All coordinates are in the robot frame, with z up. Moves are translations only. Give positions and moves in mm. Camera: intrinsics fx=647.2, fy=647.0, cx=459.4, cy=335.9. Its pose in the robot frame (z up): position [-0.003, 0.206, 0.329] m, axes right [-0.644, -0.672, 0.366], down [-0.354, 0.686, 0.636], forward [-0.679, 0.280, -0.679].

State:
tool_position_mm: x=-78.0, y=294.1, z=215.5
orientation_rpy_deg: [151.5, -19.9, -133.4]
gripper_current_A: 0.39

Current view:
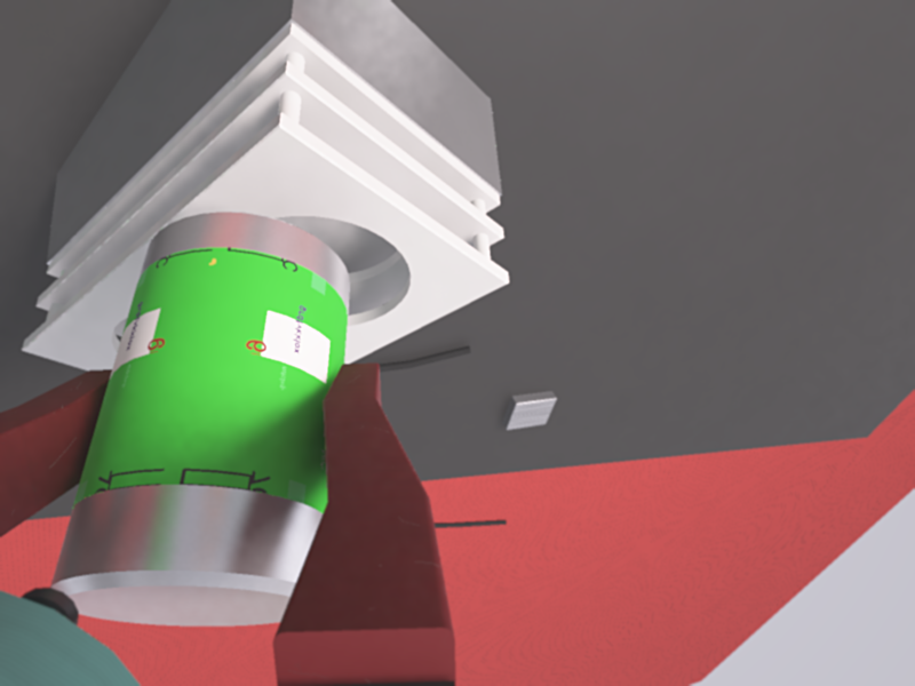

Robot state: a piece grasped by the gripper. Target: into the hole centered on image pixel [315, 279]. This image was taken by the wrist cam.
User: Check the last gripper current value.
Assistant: 0.39 A
